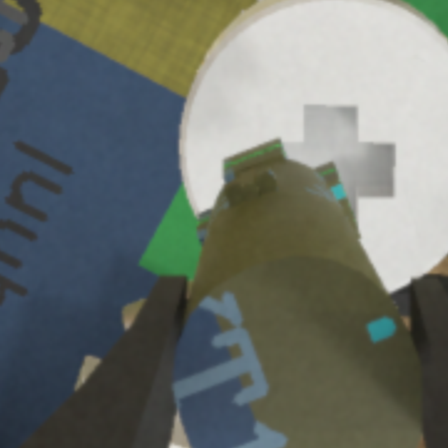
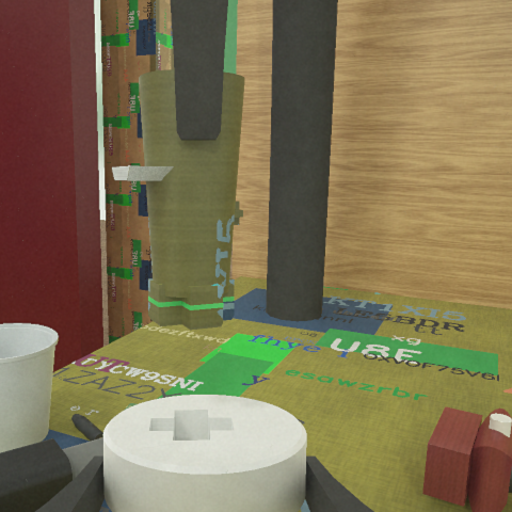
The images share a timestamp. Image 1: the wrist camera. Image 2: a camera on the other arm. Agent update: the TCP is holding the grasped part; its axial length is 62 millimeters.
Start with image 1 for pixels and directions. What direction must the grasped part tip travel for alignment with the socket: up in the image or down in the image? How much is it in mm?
0.0 mm
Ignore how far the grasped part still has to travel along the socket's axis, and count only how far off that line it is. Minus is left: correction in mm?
8.4 mm
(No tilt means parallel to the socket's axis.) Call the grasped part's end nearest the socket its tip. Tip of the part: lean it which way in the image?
Right
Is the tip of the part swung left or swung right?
It's swung left.
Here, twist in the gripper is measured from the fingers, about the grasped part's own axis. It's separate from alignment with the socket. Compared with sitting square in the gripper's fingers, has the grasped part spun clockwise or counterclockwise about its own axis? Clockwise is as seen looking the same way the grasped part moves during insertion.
counterclockwise
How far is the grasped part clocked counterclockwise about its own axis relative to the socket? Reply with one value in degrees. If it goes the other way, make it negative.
21
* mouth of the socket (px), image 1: (330, 169)
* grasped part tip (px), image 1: (276, 213)
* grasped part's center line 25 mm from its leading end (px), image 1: (283, 269)
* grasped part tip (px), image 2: (191, 319)
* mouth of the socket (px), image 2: (191, 424)
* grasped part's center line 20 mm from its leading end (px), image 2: (191, 245)
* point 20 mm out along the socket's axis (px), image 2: (191, 347)
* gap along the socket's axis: 25.6 mm
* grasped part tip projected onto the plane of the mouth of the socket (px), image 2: (191, 412)
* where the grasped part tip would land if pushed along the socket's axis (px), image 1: (279, 169)
